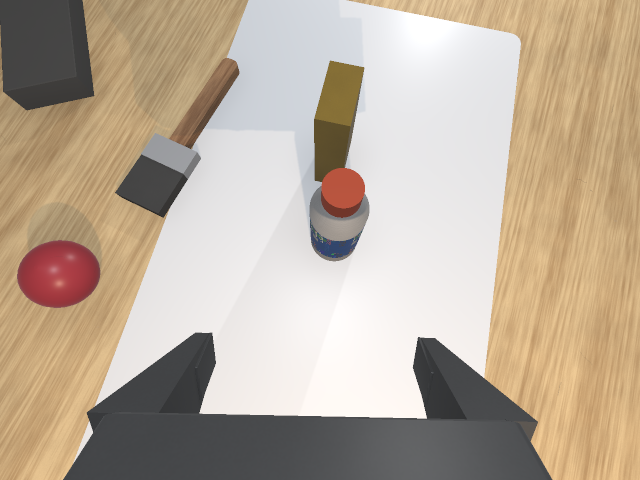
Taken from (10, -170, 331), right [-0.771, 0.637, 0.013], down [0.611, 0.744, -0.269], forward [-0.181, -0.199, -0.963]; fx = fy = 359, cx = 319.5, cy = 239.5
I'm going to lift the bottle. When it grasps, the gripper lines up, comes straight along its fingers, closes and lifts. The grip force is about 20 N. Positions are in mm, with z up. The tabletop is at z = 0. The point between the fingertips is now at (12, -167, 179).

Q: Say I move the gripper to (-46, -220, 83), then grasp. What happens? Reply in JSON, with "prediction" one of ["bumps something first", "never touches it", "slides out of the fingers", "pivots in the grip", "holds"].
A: {"prediction": "slides out of the fingers"}
